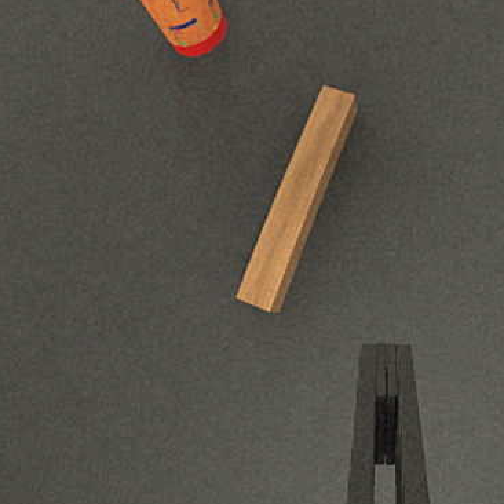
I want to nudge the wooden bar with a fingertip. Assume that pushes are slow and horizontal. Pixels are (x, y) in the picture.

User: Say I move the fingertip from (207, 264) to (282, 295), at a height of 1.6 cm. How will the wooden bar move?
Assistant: It slides, and turns counterclockwise by about 20° (seen from above).
